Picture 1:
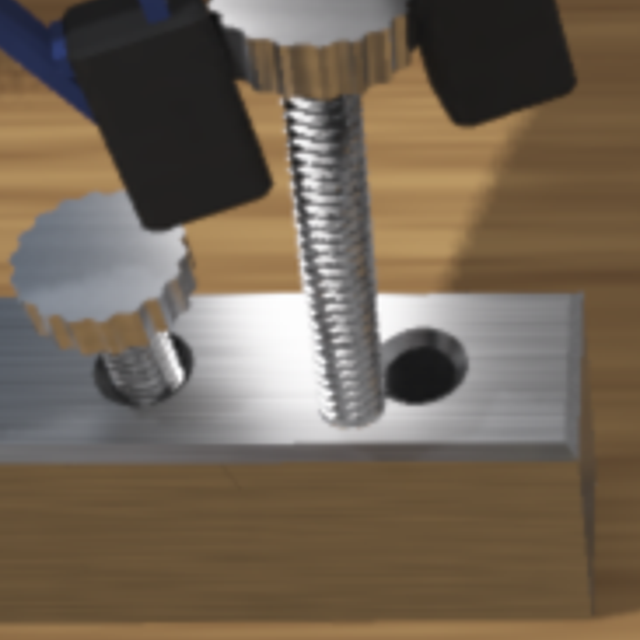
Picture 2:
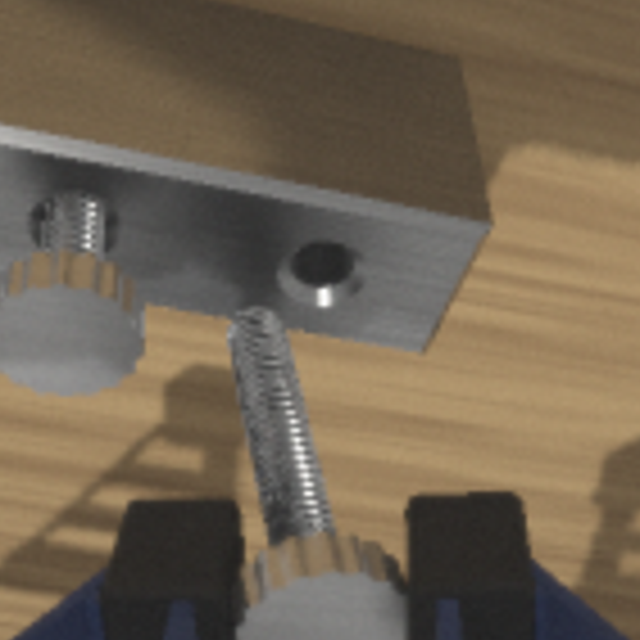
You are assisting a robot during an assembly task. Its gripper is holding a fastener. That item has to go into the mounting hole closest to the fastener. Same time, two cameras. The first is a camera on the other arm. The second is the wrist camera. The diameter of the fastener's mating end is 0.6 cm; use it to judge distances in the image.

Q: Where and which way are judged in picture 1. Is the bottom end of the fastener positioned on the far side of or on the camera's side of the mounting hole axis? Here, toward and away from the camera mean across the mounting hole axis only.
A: Camera's side
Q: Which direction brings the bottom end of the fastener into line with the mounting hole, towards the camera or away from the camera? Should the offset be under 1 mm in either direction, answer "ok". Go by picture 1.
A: Away
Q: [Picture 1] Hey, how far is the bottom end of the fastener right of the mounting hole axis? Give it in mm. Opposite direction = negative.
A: -6
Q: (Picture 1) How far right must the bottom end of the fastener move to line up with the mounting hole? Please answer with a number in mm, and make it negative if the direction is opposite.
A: 6
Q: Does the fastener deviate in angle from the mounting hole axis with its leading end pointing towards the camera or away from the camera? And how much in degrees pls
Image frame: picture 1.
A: Towards, 10 degrees
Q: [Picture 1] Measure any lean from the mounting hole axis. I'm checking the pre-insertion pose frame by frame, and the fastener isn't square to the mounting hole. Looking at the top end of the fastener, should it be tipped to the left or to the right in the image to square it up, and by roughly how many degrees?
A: To the left, about 6°
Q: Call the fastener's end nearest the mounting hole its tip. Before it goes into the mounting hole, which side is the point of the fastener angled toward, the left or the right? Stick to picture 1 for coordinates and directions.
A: It's angled toward the left.
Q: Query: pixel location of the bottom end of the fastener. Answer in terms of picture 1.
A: [352, 407]
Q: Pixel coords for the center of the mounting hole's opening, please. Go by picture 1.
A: [419, 365]
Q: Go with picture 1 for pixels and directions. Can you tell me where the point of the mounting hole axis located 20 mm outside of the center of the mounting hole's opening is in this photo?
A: [388, 213]
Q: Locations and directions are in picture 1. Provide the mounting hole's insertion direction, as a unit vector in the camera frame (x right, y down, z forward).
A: [-0.01, 0.55, 0.84]
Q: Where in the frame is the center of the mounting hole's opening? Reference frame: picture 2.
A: [322, 273]
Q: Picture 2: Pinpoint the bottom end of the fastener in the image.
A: [255, 330]
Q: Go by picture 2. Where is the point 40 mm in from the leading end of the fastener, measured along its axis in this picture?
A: [325, 633]
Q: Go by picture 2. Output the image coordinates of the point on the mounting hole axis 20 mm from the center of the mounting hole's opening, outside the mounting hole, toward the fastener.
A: [334, 430]
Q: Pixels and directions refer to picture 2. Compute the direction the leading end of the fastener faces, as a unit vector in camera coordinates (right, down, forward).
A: [-0.22, -0.59, 0.78]
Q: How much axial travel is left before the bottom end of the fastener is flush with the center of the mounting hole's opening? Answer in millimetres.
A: 3 mm
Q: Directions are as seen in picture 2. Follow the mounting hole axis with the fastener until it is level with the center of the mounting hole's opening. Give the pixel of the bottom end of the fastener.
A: [255, 310]
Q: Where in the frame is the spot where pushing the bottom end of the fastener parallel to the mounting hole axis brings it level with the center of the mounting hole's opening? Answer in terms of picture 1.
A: [356, 426]
